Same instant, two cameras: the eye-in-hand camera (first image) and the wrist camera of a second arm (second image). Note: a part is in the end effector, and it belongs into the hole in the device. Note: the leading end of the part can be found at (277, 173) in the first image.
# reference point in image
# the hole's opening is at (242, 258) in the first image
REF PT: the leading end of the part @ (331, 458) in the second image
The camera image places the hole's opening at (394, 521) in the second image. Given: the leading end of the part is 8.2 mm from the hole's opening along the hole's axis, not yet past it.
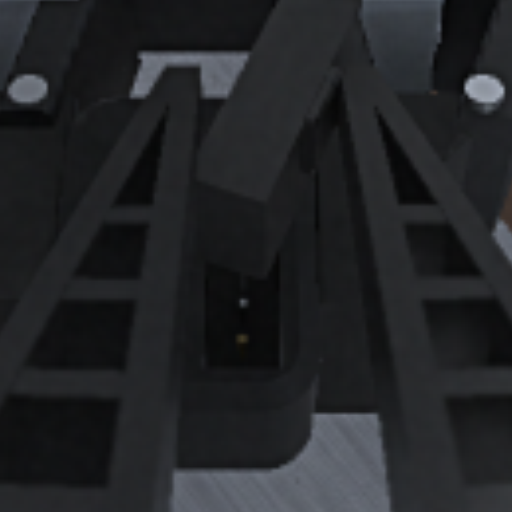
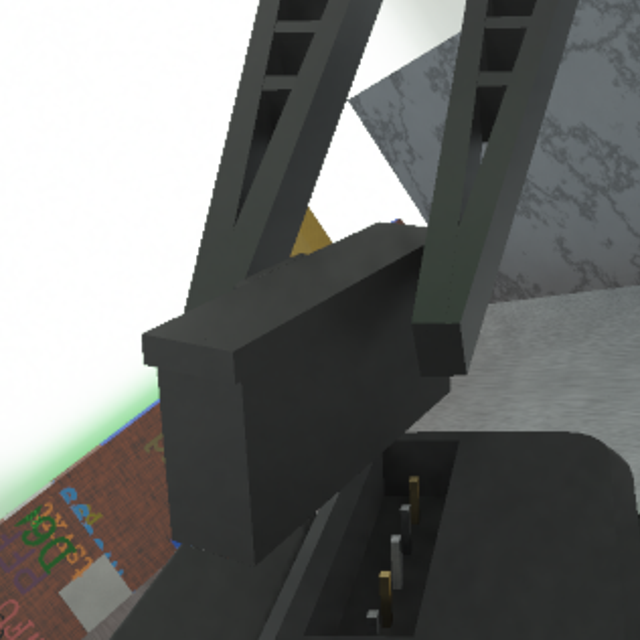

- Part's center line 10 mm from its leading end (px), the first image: (279, 109)
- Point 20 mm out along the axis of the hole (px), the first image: (241, 139)
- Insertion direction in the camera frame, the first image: [0.00, 0.64, 0.76]
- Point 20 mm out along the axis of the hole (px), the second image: (383, 283)
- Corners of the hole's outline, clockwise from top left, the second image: (381, 440), (459, 440), (413, 636), (303, 635)
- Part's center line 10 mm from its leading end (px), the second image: (324, 330)
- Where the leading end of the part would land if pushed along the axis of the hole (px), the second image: (337, 560)
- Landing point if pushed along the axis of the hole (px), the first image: (275, 219)

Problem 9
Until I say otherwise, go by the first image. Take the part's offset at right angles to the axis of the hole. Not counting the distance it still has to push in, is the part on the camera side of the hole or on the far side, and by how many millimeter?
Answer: On the far side, 4.8 mm.

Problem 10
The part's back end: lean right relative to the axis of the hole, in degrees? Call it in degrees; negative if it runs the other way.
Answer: 0

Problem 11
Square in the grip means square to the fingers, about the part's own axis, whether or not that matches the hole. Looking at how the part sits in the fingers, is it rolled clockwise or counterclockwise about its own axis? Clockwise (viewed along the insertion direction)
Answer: Clockwise

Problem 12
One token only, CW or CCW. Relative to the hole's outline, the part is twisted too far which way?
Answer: CW

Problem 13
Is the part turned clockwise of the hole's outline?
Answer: Yes.
